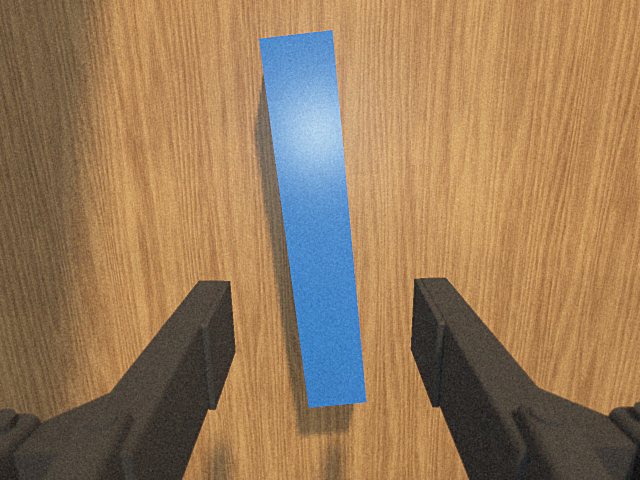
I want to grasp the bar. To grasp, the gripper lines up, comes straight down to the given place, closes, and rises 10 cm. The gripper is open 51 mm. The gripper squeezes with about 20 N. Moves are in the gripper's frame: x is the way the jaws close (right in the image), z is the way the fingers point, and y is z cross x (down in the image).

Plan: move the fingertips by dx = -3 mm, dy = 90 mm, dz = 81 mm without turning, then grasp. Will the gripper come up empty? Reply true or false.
true

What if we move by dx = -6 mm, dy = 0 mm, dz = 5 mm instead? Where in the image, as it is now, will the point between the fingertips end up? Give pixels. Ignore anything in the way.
(300, 308)

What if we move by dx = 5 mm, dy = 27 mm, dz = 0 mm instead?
(341, 397)
